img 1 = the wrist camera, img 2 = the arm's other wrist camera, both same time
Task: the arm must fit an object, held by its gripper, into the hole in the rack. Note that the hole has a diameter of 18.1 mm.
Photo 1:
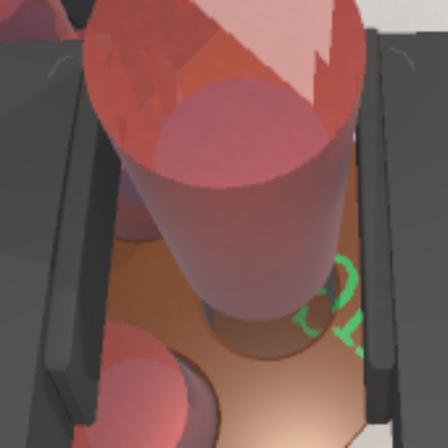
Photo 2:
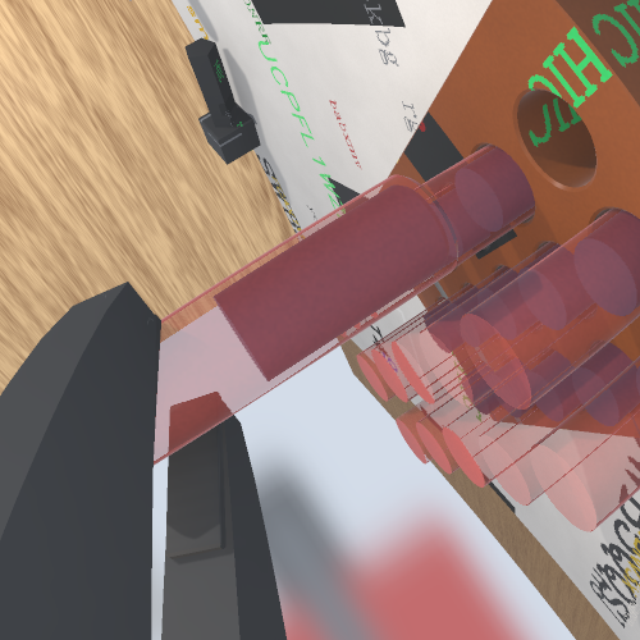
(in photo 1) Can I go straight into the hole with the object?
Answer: Yes. It's lined up and straight, so guide it straight in.
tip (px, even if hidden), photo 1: (257, 243)
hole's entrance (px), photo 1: (267, 288)
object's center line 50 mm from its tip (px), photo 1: (231, 96)
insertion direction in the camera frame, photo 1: [-0.03, 0.31, 0.95]
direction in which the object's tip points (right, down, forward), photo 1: [-0.04, 0.31, 0.95]
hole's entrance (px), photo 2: (553, 140)
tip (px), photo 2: (425, 221)
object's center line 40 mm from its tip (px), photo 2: (199, 365)
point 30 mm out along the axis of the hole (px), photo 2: (422, 222)
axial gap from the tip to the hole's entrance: 29.4 mm
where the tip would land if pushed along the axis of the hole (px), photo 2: (552, 141)
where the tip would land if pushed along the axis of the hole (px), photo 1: (265, 287)
